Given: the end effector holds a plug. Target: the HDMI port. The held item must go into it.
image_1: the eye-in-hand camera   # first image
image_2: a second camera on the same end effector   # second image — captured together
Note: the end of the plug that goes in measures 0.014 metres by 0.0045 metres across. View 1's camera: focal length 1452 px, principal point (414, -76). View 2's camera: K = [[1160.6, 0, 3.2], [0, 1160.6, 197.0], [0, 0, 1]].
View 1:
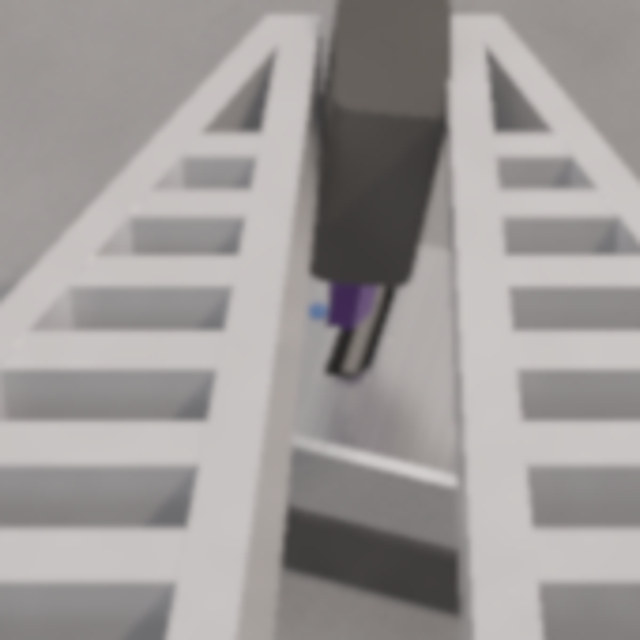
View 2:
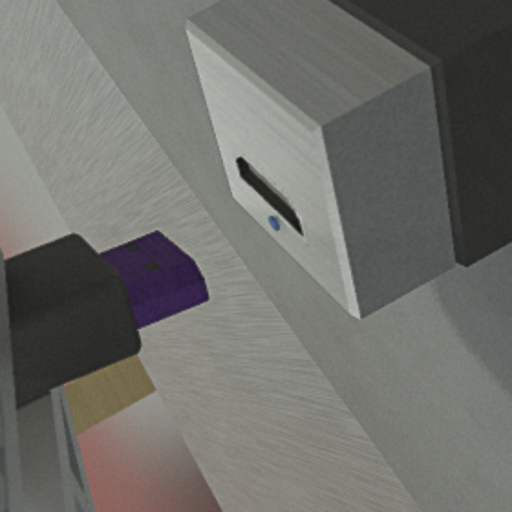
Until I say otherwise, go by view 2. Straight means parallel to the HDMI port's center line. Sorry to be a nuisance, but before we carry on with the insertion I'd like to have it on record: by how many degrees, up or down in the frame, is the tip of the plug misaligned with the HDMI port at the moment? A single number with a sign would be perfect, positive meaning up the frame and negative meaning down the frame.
-7°
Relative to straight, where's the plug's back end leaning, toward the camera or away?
It's leaning toward the camera.
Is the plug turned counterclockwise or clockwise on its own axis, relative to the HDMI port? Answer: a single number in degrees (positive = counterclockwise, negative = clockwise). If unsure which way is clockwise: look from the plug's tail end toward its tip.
15
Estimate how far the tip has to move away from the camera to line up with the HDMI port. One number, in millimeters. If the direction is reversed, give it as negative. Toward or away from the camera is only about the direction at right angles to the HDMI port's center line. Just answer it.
2
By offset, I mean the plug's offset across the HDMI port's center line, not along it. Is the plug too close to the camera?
Yes.
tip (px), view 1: (351, 269)
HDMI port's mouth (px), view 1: (363, 323)
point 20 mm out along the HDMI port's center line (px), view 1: (359, 205)
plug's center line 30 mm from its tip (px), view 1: (389, 66)
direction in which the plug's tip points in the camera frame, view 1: [-0.14, 0.74, 0.66]
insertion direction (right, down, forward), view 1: [0.00, 0.76, 0.65]
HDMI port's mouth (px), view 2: (267, 191)
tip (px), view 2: (180, 260)
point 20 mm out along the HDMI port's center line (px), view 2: (119, 271)
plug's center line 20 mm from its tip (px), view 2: (19, 324)
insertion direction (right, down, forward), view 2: [0.88, -0.47, 0.09]
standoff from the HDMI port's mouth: 14 mm
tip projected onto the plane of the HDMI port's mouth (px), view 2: (281, 205)
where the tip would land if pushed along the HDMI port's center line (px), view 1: (354, 346)
